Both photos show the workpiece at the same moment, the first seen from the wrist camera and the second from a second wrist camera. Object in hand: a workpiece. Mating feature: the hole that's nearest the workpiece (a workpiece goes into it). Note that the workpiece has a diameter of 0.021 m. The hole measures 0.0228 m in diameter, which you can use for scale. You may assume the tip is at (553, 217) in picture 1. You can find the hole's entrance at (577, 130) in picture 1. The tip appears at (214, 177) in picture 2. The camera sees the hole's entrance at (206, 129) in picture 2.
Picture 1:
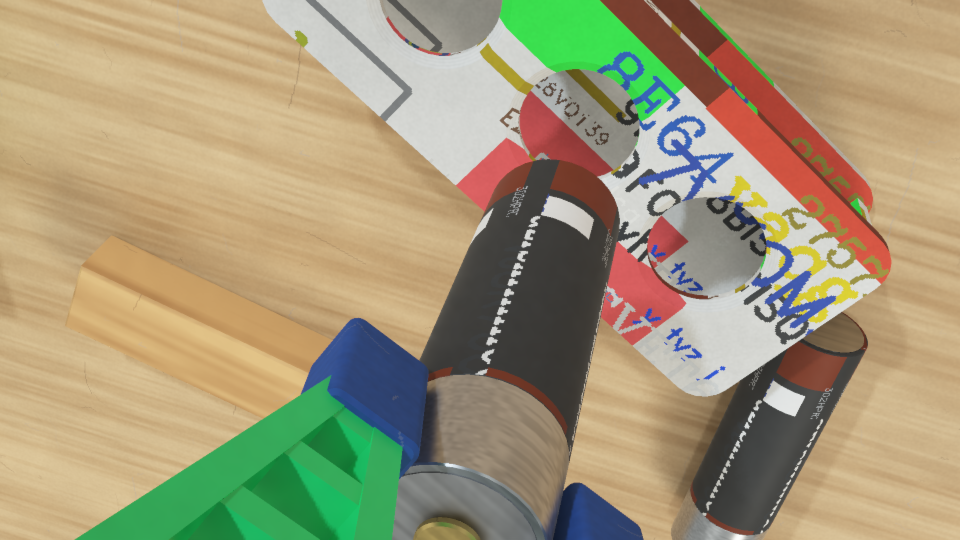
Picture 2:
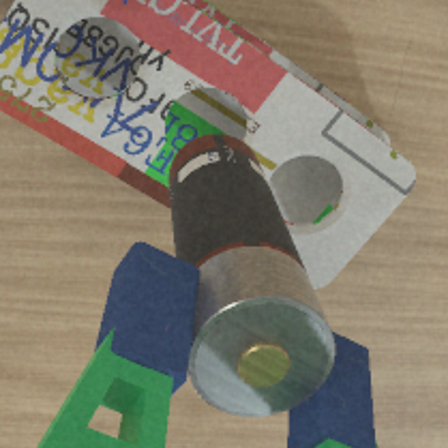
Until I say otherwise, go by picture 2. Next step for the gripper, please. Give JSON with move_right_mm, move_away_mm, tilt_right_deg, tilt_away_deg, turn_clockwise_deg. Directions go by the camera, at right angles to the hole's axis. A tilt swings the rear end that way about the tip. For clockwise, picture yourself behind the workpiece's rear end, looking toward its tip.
{"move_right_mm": -0.1, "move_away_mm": 0.5, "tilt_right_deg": -2, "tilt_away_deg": 2, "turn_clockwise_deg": 0}
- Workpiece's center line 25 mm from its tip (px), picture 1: (525, 304)
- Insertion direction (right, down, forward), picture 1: [0.18, -0.50, 0.85]
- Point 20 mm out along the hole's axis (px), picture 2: (210, 155)
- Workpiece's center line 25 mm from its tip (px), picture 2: (226, 223)
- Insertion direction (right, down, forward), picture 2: [-0.14, -0.55, 0.82]
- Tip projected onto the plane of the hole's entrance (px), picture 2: (206, 127)
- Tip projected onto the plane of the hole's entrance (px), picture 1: (576, 133)
